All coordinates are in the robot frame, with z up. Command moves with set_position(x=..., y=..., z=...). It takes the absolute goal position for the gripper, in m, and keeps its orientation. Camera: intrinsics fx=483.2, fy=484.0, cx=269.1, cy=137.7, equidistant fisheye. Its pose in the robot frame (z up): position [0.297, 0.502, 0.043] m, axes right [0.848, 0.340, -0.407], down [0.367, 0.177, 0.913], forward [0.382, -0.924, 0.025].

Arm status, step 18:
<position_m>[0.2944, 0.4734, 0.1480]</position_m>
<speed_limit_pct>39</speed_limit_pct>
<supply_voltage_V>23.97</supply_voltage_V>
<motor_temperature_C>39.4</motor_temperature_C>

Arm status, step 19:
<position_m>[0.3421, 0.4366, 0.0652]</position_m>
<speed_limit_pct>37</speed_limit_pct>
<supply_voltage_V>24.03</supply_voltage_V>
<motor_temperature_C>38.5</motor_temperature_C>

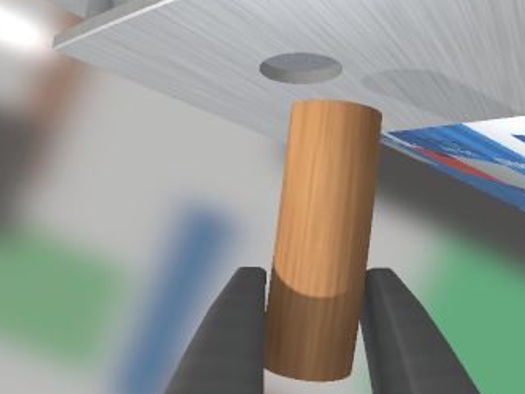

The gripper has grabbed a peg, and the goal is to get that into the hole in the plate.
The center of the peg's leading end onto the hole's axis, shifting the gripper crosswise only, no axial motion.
set_position(x=0.3398, y=0.4295, z=0.0689)
